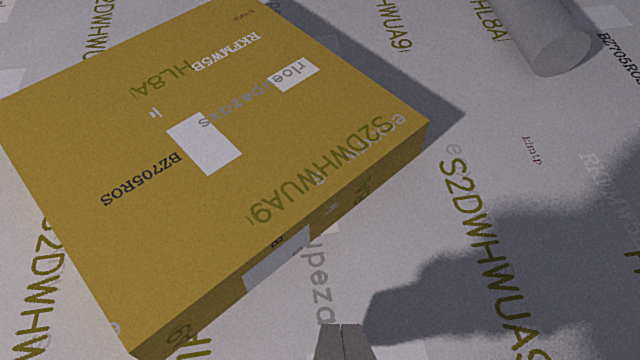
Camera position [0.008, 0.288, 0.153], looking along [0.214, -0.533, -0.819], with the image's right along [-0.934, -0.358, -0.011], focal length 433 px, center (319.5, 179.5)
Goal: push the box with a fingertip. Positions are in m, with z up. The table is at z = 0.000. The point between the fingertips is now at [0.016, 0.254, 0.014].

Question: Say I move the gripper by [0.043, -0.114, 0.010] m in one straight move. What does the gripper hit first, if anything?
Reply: The box

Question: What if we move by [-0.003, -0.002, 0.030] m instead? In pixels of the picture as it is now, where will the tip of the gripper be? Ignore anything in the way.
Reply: [356, 313]

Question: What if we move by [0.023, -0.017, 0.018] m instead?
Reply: [291, 249]

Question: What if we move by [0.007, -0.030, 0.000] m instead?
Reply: [351, 254]
